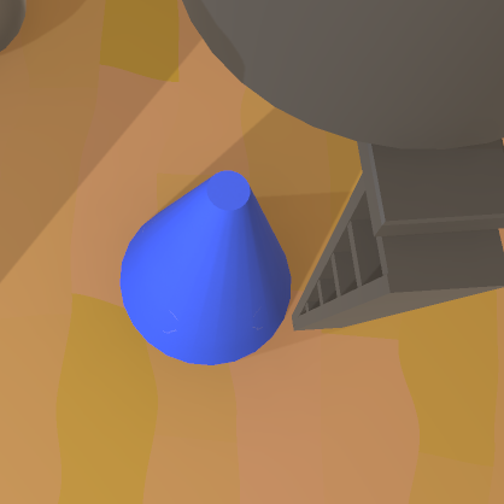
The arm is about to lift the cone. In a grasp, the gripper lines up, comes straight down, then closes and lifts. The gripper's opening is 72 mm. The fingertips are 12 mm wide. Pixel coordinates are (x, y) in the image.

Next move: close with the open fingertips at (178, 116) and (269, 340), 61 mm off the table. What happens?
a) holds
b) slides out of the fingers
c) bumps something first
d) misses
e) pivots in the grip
a
